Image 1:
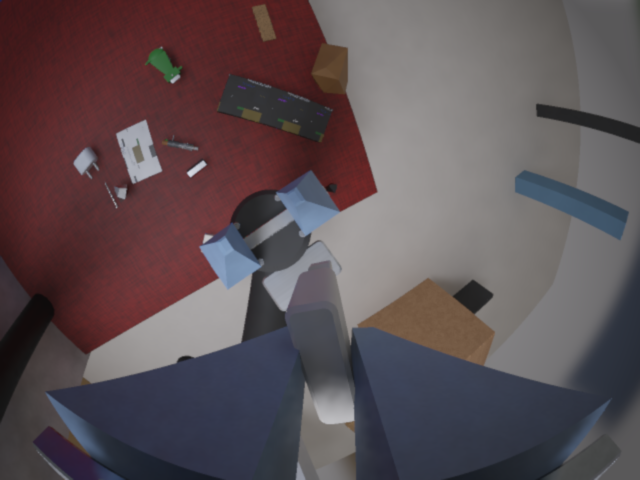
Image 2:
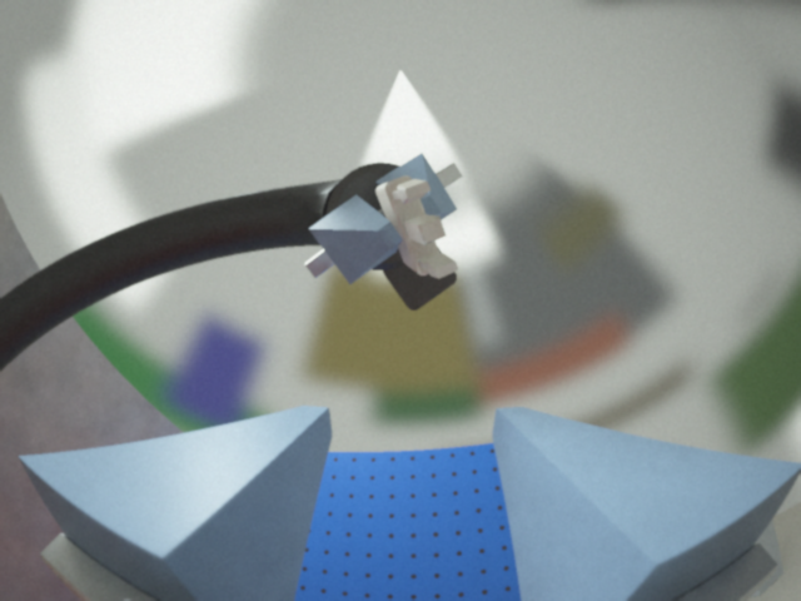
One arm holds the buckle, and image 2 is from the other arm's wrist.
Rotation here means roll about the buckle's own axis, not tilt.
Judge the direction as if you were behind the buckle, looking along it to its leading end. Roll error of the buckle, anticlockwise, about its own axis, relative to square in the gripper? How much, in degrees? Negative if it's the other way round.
12
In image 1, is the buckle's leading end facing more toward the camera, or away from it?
Away
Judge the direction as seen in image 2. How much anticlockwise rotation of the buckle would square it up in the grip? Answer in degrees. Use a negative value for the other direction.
12
